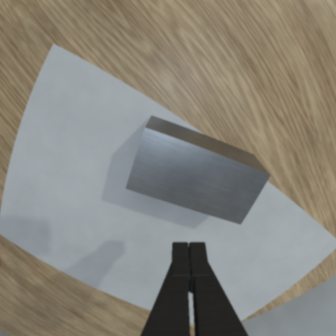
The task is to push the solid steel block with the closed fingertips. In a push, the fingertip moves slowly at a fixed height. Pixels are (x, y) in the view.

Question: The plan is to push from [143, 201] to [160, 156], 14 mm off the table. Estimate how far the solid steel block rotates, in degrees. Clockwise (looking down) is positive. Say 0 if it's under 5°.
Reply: 29
